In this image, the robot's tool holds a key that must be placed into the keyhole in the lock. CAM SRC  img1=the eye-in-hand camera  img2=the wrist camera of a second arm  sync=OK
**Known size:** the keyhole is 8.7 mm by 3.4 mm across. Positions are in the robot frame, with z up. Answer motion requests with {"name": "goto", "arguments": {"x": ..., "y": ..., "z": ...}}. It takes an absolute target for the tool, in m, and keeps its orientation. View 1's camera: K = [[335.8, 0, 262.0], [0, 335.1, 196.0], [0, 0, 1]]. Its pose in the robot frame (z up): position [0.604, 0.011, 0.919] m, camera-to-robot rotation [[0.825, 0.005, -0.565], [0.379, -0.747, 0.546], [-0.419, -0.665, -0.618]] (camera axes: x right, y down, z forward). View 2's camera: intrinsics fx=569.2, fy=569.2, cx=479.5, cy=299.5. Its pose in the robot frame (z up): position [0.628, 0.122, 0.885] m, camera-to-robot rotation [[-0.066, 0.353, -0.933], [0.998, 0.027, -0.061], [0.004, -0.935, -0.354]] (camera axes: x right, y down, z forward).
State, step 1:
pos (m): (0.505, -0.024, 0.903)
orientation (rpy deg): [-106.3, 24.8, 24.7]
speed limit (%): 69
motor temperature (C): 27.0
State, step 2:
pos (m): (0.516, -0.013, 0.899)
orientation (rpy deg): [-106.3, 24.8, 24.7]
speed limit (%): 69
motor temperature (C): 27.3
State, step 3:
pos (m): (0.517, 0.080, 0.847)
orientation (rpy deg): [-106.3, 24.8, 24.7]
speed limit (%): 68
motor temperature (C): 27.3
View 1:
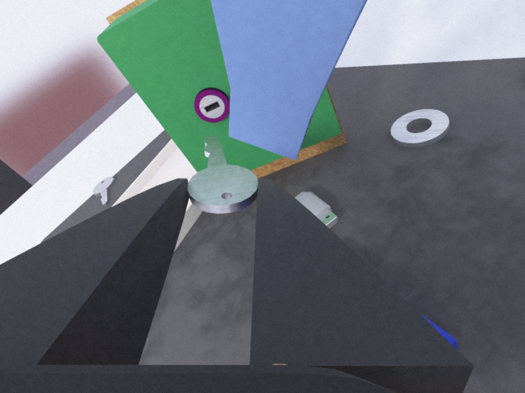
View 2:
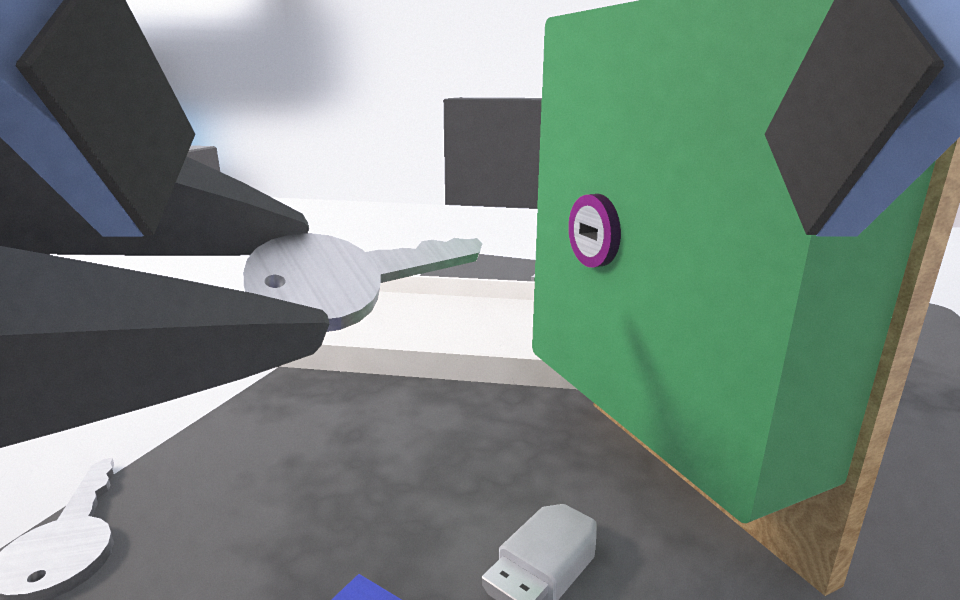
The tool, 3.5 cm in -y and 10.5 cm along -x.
{"name": "goto", "arguments": {"x": 0.412, "y": 0.045, "z": 0.847}}
